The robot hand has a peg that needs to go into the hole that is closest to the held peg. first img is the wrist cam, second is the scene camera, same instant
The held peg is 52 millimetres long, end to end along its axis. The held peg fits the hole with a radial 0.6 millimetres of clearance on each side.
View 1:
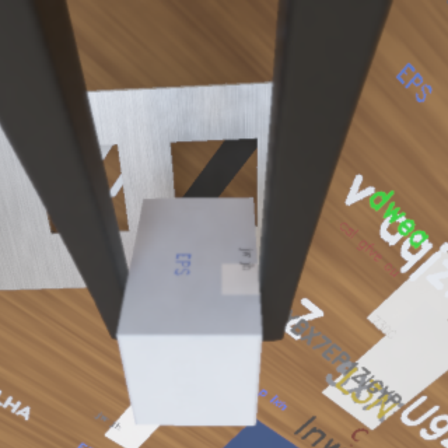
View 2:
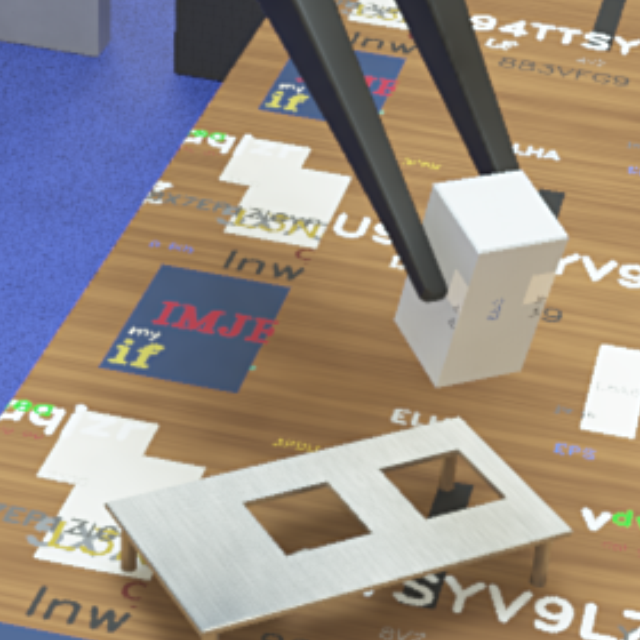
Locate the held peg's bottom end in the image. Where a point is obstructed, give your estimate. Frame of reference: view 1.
(200, 244)
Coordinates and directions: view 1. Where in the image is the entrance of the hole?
(215, 186)
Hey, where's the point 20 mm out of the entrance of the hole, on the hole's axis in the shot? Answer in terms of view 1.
(214, 201)
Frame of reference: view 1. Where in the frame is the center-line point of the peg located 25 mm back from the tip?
(197, 303)
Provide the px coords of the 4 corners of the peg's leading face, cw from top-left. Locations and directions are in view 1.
(146, 199), (250, 198), (247, 284), (156, 284)
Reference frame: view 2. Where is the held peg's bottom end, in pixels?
(456, 347)
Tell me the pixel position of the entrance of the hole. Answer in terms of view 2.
(442, 483)
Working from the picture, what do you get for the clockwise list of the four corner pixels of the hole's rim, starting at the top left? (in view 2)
(377, 468), (458, 448), (507, 498), (425, 519)
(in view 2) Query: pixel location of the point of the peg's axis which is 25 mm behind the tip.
(477, 283)
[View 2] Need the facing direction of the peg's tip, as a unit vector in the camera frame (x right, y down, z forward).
[-0.20, 0.61, 0.76]
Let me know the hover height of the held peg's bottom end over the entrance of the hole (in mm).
50.6
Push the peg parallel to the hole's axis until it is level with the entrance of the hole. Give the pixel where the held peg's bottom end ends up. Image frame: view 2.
(438, 491)
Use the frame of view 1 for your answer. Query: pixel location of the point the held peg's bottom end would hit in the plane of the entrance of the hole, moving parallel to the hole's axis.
(206, 196)
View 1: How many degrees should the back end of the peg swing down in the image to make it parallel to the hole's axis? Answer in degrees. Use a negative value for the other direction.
-14.5
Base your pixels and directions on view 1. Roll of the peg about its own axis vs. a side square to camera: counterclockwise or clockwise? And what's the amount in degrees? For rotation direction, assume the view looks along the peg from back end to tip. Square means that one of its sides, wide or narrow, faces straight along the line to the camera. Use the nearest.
4.8° counterclockwise
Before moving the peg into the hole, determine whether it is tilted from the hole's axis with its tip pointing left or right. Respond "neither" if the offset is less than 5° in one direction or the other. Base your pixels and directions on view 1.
neither
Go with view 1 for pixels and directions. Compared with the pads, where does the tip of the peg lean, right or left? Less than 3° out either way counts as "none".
none
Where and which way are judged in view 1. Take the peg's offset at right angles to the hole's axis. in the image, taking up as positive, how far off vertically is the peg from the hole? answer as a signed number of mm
-3.4 mm
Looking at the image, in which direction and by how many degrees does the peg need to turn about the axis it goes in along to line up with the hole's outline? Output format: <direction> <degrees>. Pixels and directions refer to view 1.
counterclockwise 1.9
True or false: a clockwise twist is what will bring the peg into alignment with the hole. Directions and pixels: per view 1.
False
